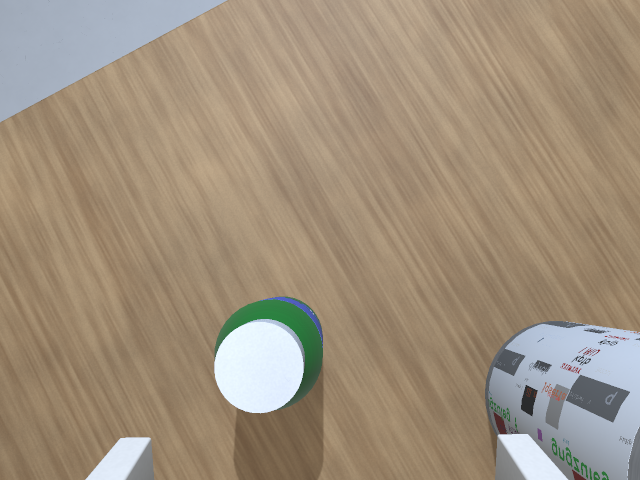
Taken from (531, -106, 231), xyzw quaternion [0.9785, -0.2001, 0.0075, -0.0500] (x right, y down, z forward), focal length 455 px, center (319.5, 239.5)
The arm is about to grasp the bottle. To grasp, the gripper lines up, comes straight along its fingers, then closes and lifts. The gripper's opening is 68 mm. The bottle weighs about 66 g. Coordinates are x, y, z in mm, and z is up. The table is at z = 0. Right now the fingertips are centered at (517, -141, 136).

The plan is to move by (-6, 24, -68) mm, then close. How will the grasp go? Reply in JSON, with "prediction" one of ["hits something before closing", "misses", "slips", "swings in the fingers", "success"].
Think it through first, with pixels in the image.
Open fingertips: (186, 338) and (378, 336)
Their height above the table: 67 mm
Way in: clear.
The fingers overlap it by 21 mm from their tips.
Width at the pads: 33 mm
Once gripped, the pads press on it about 30° from head-on.
Weight: about 66 g
Center of mass: (274, 347)
The pads can hold that.
Answer: {"prediction": "success"}
